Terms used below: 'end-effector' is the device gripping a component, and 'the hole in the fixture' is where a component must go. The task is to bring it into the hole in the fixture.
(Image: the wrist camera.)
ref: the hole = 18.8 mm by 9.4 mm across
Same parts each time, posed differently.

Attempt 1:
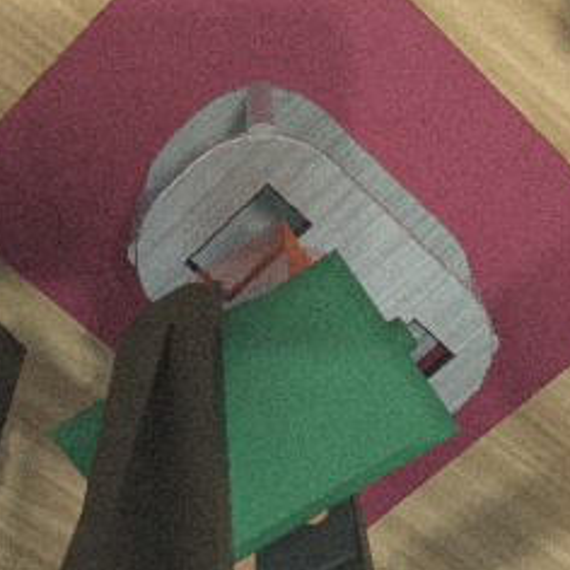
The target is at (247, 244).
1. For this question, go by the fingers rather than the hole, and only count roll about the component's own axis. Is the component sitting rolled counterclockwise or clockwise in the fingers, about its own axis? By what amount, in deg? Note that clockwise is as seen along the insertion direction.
0°
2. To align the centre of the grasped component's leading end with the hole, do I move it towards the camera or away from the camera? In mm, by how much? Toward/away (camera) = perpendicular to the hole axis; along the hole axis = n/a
towards, 1.7 mm
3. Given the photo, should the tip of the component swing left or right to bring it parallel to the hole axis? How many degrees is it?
0°
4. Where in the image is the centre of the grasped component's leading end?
(250, 267)
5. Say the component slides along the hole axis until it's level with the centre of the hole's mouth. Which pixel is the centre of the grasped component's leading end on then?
(249, 253)

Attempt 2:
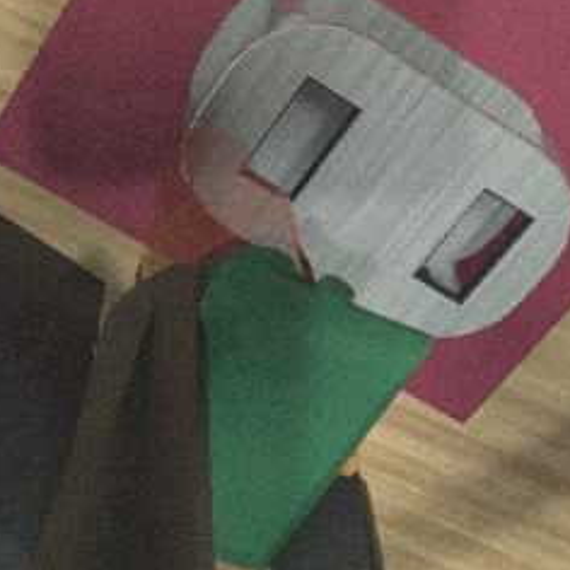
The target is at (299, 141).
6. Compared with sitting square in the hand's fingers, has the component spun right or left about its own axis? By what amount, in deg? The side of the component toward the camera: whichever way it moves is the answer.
left, 27°
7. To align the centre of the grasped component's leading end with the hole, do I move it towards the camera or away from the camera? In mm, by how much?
towards, 2.2 mm
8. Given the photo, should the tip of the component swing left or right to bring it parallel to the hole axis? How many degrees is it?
right, 8°
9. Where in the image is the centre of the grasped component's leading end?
(194, 175)
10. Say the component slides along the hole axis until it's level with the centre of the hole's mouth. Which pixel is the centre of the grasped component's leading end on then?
(196, 155)

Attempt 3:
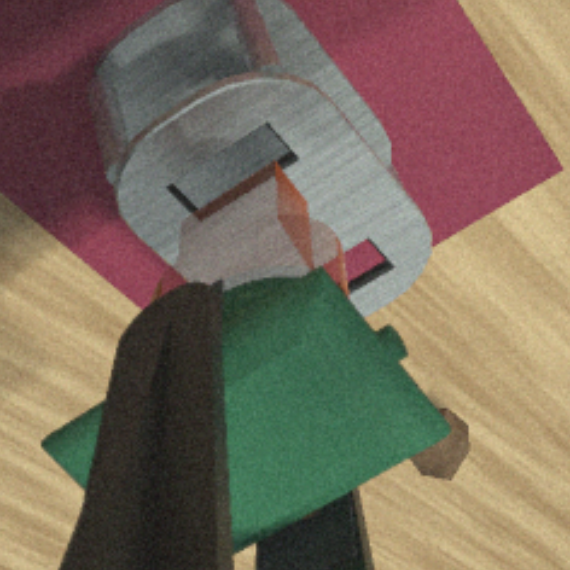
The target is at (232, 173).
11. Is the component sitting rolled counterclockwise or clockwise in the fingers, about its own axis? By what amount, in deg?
counterclockwise, 2°
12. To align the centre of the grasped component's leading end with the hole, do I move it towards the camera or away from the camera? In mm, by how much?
towards, 0.1 mm
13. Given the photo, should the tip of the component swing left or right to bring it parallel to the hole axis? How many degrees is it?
left, 8°
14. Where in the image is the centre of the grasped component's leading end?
(243, 209)
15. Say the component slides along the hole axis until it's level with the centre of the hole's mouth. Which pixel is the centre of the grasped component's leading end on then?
(232, 174)

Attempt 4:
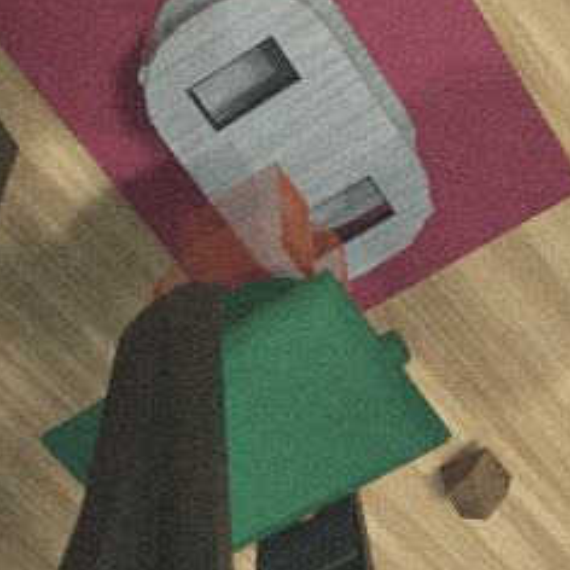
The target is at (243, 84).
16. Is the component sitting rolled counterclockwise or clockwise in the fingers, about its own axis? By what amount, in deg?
0°
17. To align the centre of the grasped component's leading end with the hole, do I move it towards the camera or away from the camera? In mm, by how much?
0.0 mm
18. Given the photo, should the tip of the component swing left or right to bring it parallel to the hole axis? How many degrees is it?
0°
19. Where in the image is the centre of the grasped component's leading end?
(244, 210)
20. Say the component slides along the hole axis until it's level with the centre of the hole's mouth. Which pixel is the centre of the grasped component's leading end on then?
(243, 84)

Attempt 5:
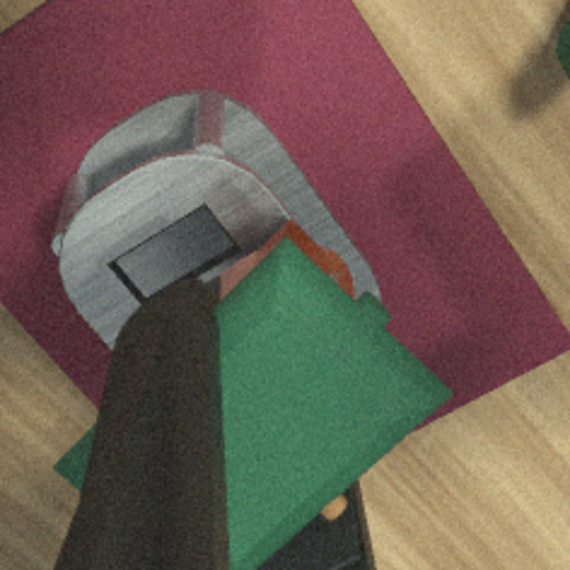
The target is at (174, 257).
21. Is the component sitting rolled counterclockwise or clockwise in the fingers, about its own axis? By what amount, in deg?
counterclockwise, 12°
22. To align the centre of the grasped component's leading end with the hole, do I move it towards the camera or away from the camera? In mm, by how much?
towards, 0.1 mm
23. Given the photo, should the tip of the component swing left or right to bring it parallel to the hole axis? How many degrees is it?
left, 4°
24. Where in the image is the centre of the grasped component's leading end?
(270, 274)
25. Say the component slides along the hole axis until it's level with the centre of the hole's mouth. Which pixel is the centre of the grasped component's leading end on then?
(270, 260)

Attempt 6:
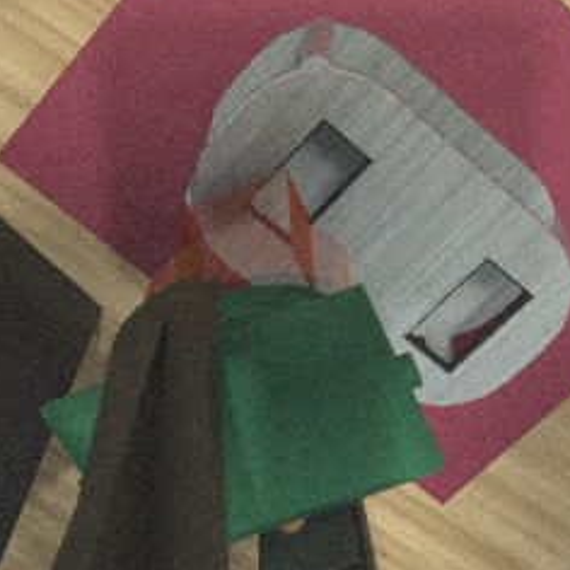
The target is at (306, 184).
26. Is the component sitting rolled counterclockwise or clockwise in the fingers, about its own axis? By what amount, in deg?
clockwise, 10°
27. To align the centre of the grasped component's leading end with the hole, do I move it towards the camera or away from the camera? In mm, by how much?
towards, 4.9 mm
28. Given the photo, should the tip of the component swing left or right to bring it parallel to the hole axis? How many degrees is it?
right, 6°
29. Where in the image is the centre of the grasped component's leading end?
(244, 210)
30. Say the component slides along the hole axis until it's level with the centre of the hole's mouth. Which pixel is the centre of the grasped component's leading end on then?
(246, 202)

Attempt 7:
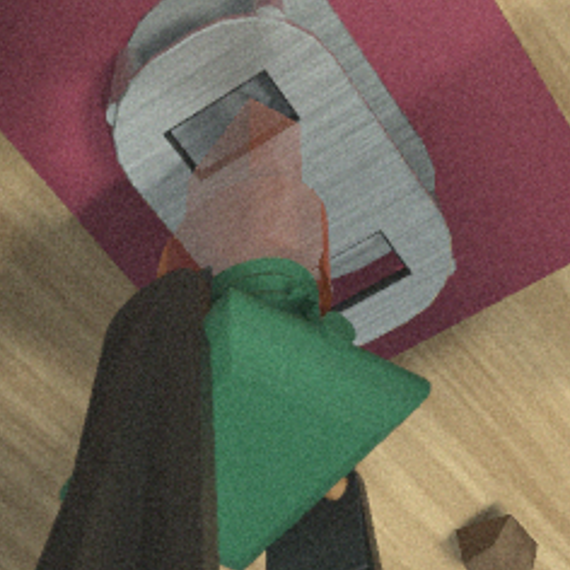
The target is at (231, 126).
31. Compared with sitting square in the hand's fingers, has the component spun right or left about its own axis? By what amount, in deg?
left, 23°
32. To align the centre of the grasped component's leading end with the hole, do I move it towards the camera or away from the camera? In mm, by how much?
away, 1.4 mm
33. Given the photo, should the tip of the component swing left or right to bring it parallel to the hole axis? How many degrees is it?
left, 1°
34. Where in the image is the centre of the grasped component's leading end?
(242, 149)
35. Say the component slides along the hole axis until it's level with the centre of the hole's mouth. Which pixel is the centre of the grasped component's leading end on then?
(243, 118)

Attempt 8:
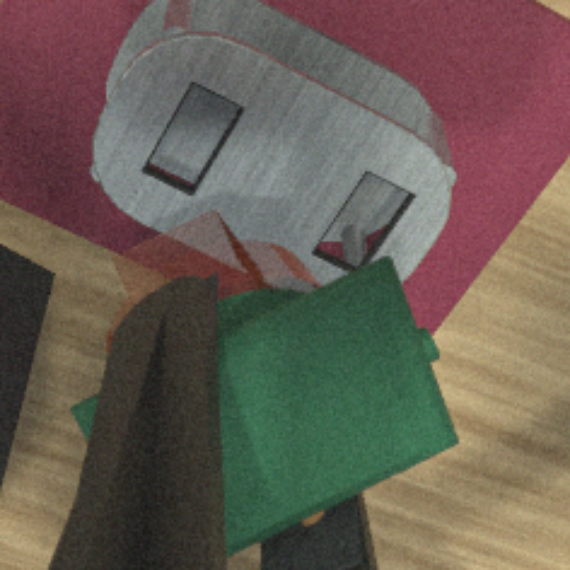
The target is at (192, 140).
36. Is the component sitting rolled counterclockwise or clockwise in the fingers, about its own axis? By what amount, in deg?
clockwise, 14°
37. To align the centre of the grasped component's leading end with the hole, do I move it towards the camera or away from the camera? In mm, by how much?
towards, 6.1 mm
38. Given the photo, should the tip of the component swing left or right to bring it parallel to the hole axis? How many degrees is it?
right, 14°
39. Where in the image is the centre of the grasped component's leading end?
(173, 256)
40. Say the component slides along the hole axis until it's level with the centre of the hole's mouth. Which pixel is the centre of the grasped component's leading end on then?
(182, 169)
